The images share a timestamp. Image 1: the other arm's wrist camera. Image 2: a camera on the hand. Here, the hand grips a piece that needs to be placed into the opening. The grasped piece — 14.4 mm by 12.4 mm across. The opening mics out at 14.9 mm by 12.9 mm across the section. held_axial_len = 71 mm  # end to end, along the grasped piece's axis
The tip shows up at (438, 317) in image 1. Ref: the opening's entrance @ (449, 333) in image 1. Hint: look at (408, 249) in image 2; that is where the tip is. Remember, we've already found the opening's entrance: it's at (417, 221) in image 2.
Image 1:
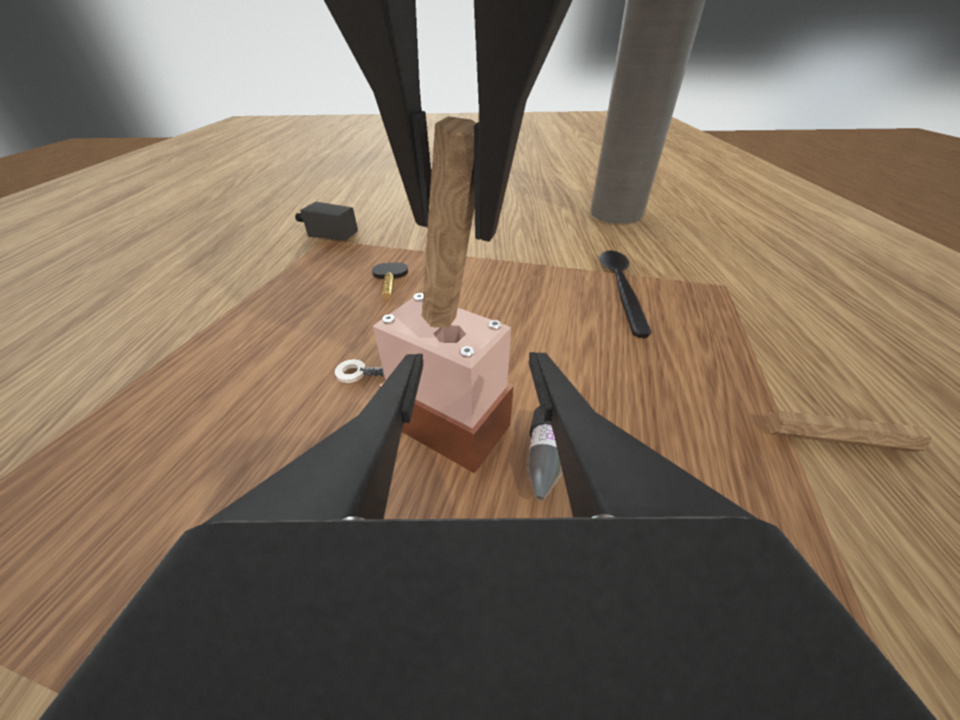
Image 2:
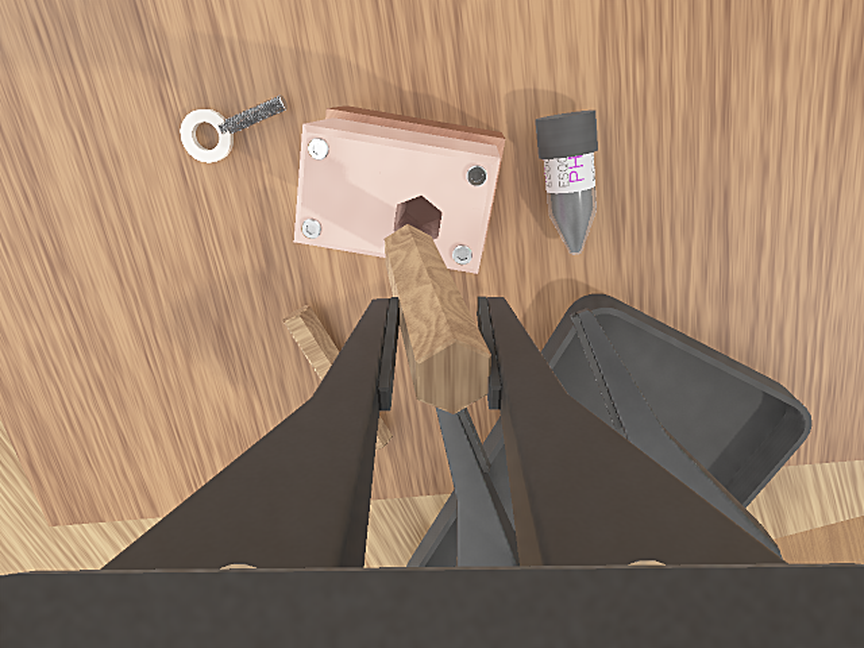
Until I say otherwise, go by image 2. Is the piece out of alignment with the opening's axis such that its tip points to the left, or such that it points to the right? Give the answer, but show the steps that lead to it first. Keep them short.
Tip at (408, 249)
50 mm back along its center line: (435, 326)
If it were straight, that would be at (380, 314)
The difference has a component of 54.3 px to the right
At about 5.16 px/mm, that's 54.3 / 5.16 = 10.5 mm
Its back end leans asin(10.5 / 50) = 12° that way, so its tip points to the left
Final answer: Left

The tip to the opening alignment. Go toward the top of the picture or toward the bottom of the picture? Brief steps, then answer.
Tip at (408, 249), opening at (417, 221)
Gap along the axis ≈ 11.5 mm
Pushed straight in, it lands at (412, 239)
Its miss has a component of 18.5 px toward the bottom of the picture
Scale that way ≈ 3.48 px/mm
Offset = 18.5 / 3.48 = 5.3 mm
Final answer: Up

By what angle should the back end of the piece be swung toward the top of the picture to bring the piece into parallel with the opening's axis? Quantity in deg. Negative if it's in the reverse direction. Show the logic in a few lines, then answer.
Tip at (408, 249)
50 mm back along its center line: (435, 326)
If it were straight, that would be at (380, 314)
The difference has a component of 13.5 px toward the bottom of the picture
At about 4.85 px/mm, that's 13.5 / 4.85 = 2.8 mm
Its back end leans asin(2.8 / 50) = 3° that way, so its tip points toward the top of the picture
Final answer: 3

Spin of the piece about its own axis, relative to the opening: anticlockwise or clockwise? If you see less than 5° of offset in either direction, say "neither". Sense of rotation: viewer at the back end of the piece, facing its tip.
Anticlockwise

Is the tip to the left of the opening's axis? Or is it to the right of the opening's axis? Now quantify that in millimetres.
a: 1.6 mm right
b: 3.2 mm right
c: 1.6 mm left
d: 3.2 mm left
c

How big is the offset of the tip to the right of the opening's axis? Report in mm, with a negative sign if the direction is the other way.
-1.6
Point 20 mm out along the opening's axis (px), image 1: (447, 294)
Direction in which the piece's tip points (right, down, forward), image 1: [-0.15, 0.63, 0.76]
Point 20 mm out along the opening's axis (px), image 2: (410, 237)
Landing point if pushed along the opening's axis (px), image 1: (440, 339)

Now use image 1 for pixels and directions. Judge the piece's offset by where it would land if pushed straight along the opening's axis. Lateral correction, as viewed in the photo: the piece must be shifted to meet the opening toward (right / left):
Right

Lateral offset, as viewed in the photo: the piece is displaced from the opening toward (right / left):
Left

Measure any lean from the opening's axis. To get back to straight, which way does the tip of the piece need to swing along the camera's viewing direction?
Toward the camera

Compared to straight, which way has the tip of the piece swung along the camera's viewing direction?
Away from the camera
